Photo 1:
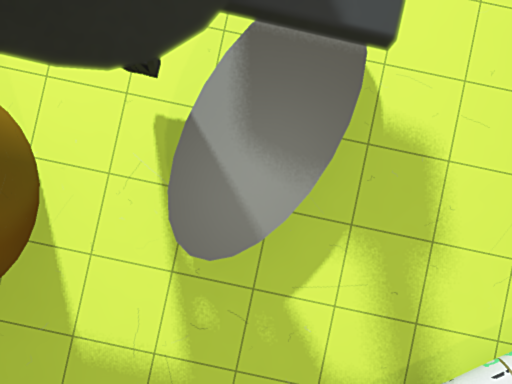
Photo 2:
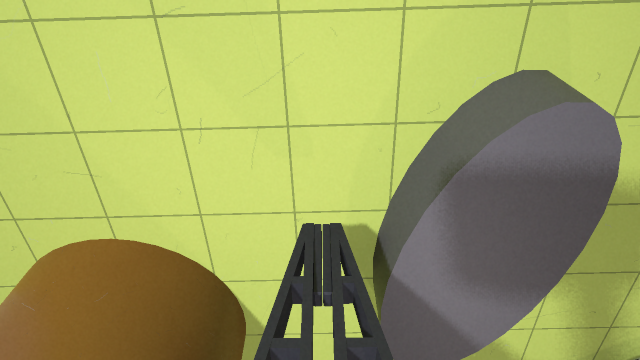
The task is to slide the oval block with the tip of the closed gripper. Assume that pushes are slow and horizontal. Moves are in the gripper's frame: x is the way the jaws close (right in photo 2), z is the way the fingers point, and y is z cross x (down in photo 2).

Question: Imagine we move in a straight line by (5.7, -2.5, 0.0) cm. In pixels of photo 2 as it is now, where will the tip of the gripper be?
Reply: (546, 151)

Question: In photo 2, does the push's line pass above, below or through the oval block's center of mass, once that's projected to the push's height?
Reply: Above it

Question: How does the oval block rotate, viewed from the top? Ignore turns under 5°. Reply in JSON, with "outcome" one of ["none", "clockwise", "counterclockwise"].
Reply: {"outcome": "clockwise"}
